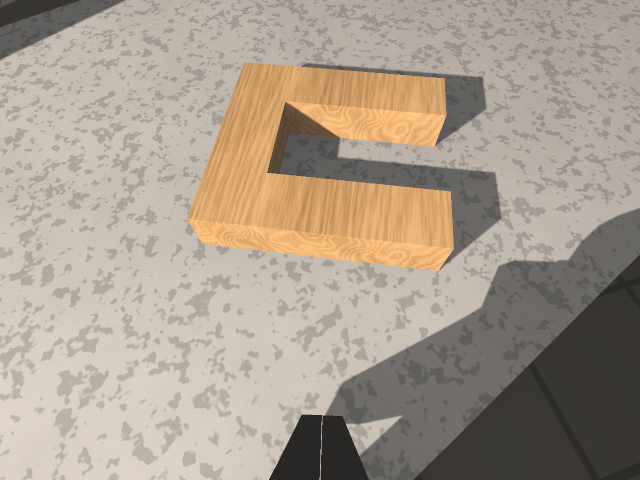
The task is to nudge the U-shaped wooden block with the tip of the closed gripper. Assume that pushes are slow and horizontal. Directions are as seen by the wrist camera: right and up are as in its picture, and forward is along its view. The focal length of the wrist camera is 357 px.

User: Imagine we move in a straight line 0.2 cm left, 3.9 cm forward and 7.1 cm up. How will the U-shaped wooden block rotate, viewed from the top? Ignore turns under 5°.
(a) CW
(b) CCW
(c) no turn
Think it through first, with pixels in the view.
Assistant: The push goes from [321, 425] to [316, 208].
In the view, it goes mostly up.
The center of mass is at [316, 154]. Projected to the push's height, it's at [317, 160].
The push's line passes through the center of mass.
Pushing up, through the center of mass, slides it with almost no turn.
Answer: c

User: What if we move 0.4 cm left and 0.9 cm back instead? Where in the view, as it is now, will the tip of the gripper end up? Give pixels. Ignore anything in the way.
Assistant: [309, 441]
